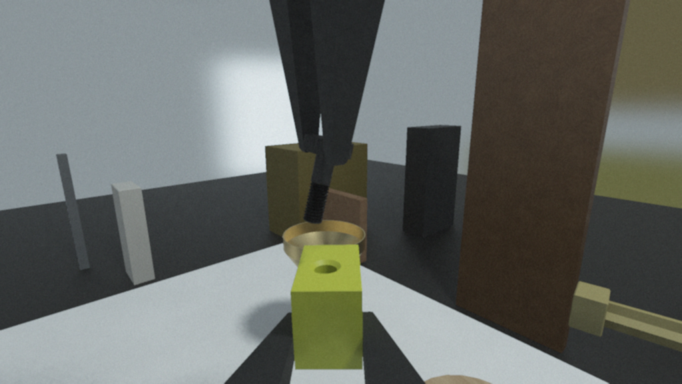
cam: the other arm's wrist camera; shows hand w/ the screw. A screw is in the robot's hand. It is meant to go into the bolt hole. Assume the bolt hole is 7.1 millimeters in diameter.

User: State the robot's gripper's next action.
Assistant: Tilt the screw's back end 13° to the left, pivoting on its tip. Shift the screw 3.4 mm to the right and 1.4 mm toward the viewer. Then push it straight in.
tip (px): (312,220)
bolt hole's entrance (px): (325,266)
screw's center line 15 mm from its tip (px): (322,172)
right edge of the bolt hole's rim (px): (336,265)
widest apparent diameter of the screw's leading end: 19 px
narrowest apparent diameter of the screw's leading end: 6 px
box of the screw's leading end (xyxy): [303, 217, 321, 224]
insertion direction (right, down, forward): [0.02, 0.97, 0.25]
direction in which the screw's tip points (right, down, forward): [-0.21, 0.95, 0.22]
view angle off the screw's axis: 72°
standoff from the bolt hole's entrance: 14.5 mm
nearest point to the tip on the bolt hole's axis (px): (324,221)
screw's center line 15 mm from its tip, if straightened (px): (310,171)
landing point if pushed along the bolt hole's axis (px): (314,264)
